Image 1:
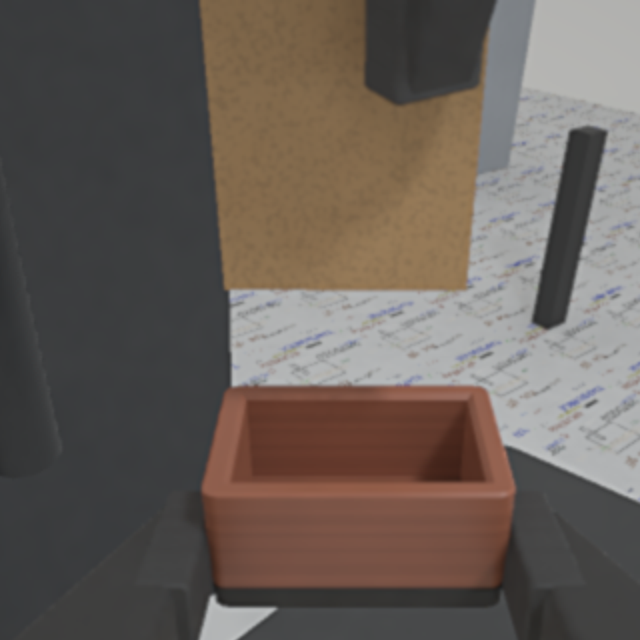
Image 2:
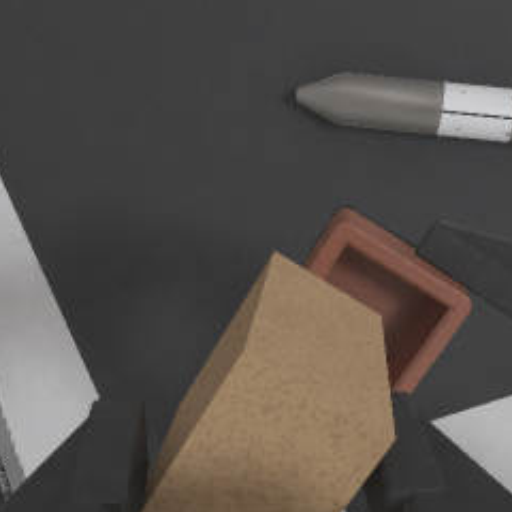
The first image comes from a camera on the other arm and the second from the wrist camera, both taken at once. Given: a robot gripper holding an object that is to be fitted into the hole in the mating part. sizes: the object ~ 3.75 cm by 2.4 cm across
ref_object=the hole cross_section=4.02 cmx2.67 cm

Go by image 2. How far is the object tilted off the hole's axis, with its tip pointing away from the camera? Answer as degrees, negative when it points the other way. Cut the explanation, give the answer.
0

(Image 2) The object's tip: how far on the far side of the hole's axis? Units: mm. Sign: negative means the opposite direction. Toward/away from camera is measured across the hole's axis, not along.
-4.6

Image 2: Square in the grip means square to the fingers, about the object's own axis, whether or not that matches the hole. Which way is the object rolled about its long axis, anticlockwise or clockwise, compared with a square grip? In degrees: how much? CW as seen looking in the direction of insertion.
32 degrees clockwise
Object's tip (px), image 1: (346, 261)
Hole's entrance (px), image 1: (357, 433)
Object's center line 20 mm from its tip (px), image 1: (346, 135)
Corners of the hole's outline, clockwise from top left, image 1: (245, 395), (467, 395), (487, 479), (229, 479)
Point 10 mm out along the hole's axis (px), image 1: (357, 381)
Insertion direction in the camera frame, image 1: [0.00, 0.82, 0.57]
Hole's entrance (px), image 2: (348, 351)
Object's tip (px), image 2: (277, 361)
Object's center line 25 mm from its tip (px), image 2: (267, 410)
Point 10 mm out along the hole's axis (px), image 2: (348, 366)
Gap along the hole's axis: 24.4 mm
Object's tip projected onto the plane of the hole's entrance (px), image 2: (286, 323)
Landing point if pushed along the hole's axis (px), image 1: (346, 390)

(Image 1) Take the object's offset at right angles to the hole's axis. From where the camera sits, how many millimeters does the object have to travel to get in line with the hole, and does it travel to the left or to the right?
2.0 mm, to the right

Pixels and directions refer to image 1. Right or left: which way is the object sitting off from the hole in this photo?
left
